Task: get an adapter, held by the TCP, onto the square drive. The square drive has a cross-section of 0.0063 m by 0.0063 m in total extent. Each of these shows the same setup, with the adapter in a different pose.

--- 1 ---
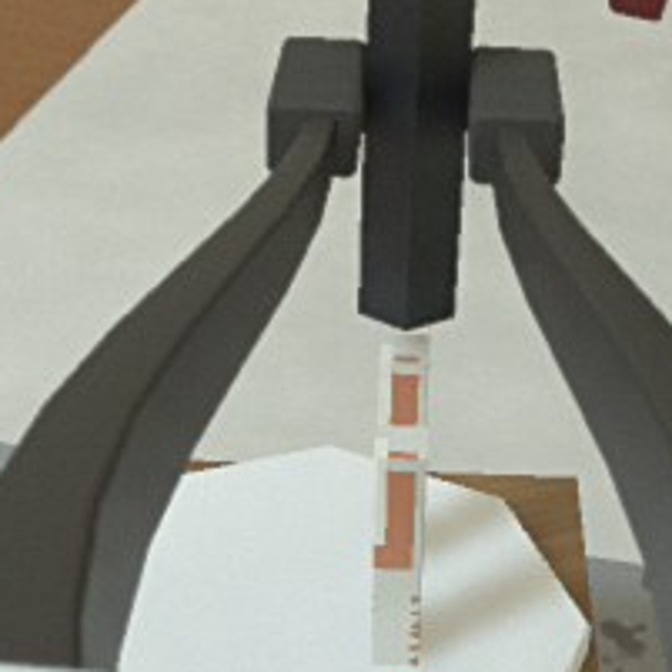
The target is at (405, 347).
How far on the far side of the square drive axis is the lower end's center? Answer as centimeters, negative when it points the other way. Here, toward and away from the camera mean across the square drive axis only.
0.00

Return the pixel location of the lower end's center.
(407, 302)

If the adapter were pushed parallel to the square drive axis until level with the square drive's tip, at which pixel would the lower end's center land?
(405, 347)

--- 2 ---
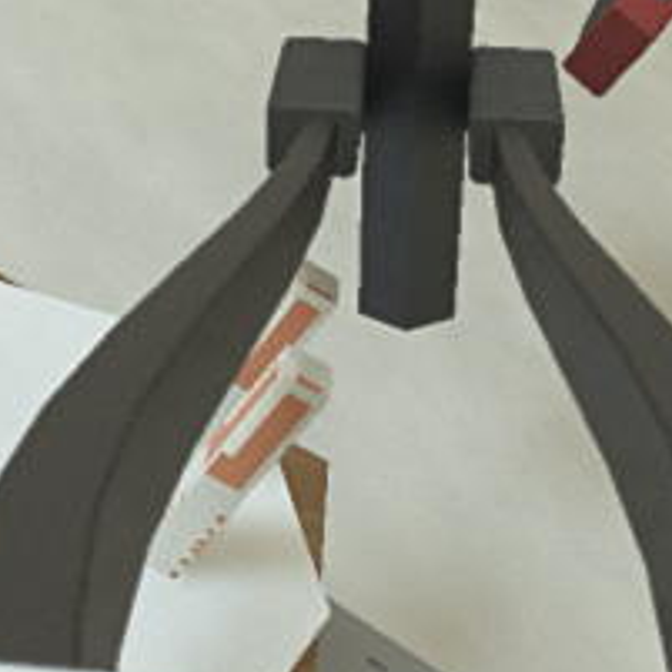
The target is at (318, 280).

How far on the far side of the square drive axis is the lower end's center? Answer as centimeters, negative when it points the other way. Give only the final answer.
0.34

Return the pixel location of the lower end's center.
(407, 302)

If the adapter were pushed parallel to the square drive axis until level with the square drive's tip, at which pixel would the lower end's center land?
(389, 323)

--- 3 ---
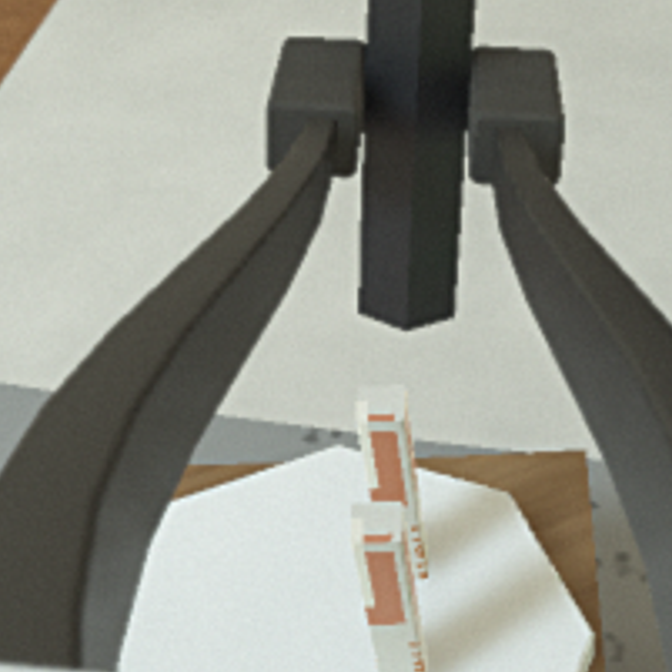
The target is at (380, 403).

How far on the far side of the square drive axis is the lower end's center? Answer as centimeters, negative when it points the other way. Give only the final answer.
0.50

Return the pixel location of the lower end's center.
(407, 302)

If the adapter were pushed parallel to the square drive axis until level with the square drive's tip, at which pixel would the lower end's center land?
(415, 370)

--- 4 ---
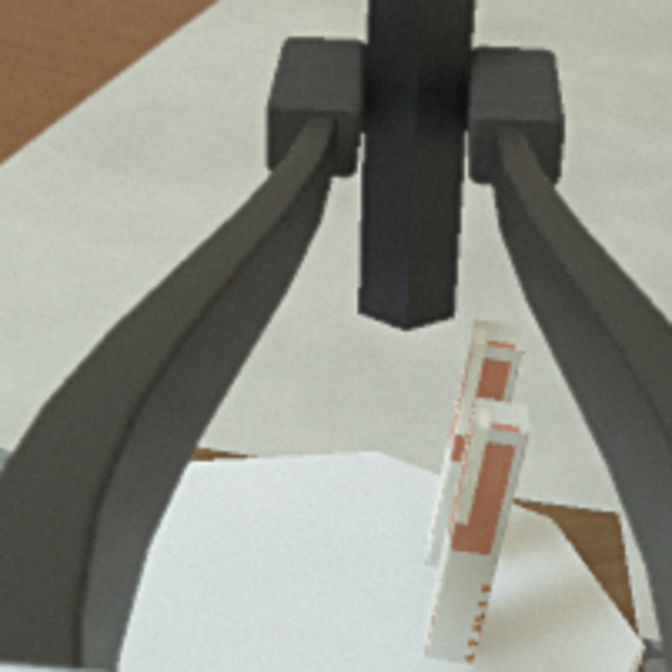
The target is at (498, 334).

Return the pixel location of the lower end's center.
(407, 302)

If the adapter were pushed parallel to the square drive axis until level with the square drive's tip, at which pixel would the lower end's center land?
(404, 315)

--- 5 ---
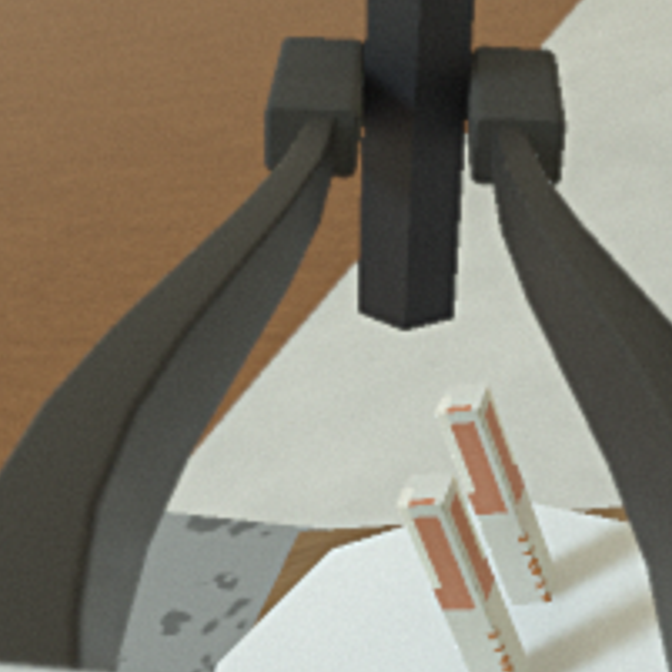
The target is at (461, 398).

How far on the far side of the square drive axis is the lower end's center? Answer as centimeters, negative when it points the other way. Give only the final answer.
-0.44

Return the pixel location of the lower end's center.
(407, 302)

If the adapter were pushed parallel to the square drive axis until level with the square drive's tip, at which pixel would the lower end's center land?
(451, 420)

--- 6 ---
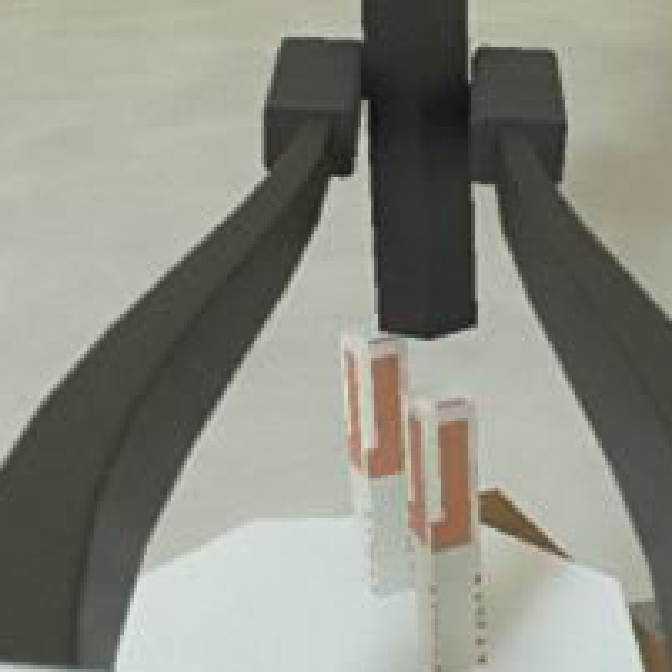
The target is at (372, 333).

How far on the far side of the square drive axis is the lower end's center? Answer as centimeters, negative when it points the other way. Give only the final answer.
0.32

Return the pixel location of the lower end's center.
(427, 319)

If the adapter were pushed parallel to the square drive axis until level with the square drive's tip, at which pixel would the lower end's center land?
(427, 320)

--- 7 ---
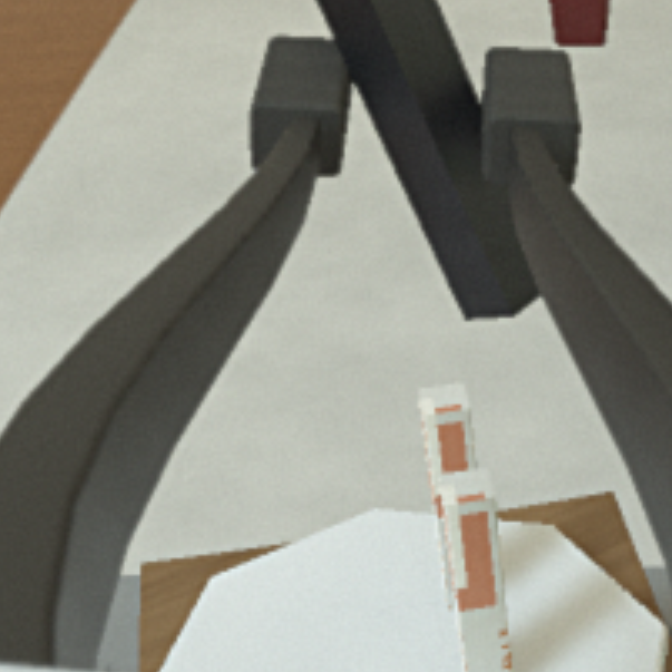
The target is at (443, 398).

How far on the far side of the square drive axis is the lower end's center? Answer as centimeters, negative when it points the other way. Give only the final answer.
-0.43

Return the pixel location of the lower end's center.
(507, 290)

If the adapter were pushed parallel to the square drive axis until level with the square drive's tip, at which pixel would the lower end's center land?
(517, 410)

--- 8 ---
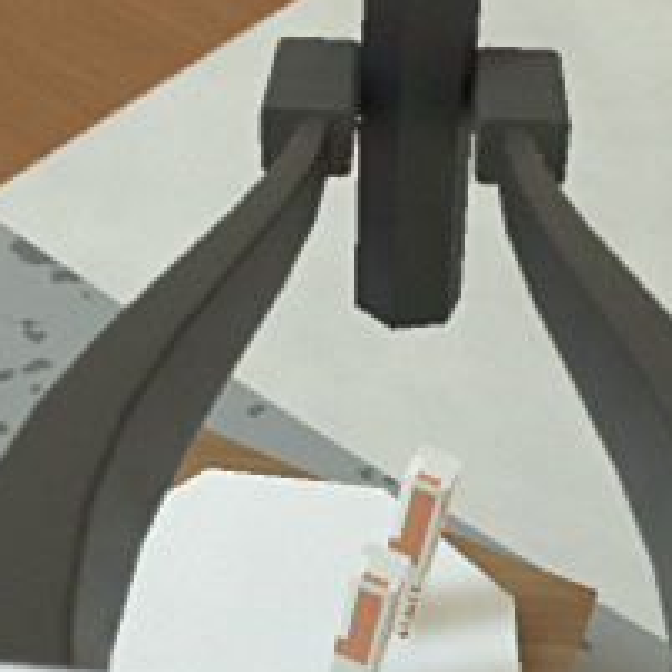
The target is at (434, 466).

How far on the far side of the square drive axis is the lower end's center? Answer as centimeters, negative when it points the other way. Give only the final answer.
0.31

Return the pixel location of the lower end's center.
(408, 302)

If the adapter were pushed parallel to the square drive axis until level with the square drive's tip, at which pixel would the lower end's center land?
(377, 435)
